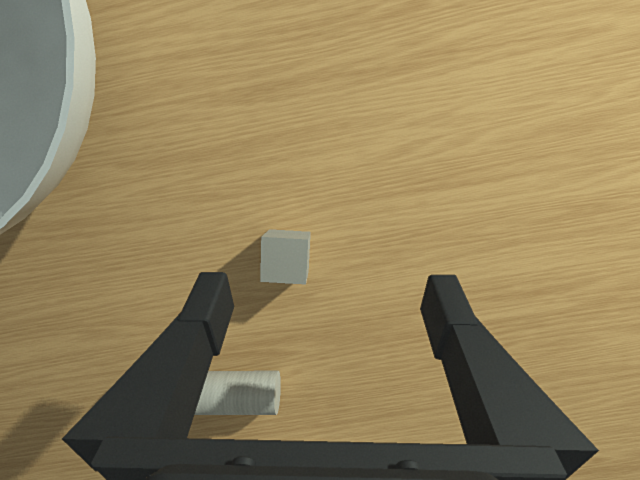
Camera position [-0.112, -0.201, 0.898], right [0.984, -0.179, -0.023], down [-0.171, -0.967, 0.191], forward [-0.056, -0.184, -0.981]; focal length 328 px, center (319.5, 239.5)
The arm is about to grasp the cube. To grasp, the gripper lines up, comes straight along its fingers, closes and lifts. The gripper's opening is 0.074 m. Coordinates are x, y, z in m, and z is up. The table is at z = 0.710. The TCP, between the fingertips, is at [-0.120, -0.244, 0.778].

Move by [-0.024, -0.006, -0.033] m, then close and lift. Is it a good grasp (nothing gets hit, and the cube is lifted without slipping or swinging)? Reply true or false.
false

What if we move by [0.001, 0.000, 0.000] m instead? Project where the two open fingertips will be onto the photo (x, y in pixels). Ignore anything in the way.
[233, 290] and [426, 292]

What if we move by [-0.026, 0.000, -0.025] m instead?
[192, 281] and [351, 282]

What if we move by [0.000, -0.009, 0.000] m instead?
[236, 311] and [426, 313]

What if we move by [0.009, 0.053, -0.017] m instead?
[234, 151] and [417, 151]

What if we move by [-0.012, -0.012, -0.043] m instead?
[237, 287] and [378, 289]

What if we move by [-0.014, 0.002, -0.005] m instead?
[200, 286] and [384, 289]

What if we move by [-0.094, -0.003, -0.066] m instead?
[112, 283] and [234, 284]
